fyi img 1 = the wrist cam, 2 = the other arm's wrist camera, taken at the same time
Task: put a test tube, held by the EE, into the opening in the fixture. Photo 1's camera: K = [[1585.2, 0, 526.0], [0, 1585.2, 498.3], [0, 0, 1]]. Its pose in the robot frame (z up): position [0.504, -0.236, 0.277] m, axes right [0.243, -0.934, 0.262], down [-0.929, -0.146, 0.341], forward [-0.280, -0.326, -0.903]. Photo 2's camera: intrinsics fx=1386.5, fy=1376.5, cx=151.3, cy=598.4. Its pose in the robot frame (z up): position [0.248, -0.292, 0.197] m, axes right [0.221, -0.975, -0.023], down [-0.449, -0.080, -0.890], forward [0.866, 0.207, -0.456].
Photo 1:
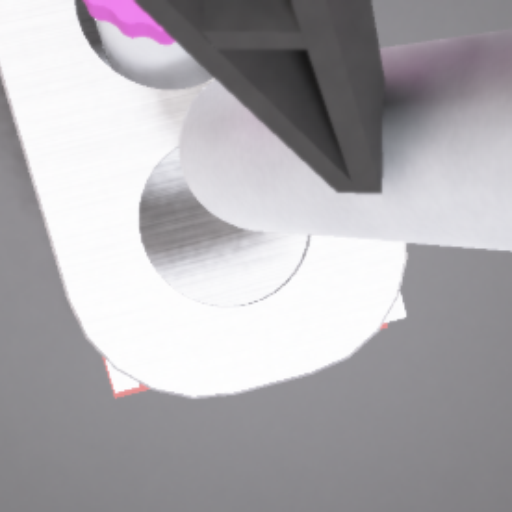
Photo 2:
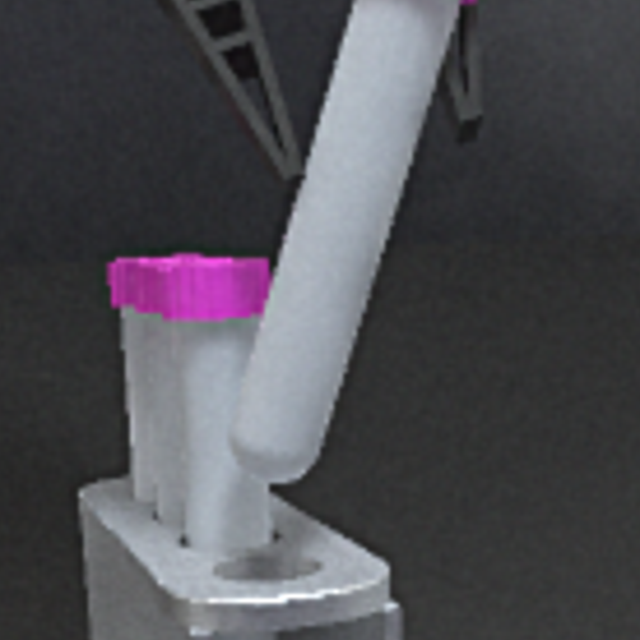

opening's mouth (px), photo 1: (226, 221)
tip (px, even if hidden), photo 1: (231, 150)
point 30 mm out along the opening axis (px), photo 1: (237, 215)
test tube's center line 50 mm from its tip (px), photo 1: (453, 143)
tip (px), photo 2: (262, 480)
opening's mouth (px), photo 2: (266, 567)
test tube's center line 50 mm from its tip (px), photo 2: (344, 210)
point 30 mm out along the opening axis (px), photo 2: (259, 404)
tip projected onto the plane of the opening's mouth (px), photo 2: (265, 558)
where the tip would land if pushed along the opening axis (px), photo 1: (226, 158)
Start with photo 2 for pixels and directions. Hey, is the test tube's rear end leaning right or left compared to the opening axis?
right
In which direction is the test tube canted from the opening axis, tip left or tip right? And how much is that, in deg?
left, 19°
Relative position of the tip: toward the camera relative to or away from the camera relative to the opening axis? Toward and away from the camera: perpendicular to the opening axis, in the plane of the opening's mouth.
away
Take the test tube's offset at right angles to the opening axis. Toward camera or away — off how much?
7 mm away from the camera.
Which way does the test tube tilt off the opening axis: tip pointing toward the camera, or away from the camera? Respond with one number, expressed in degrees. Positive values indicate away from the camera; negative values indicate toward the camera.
2
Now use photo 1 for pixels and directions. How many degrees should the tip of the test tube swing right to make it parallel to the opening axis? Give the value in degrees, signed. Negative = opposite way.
19
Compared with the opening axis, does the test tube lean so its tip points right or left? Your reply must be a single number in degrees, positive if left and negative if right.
19
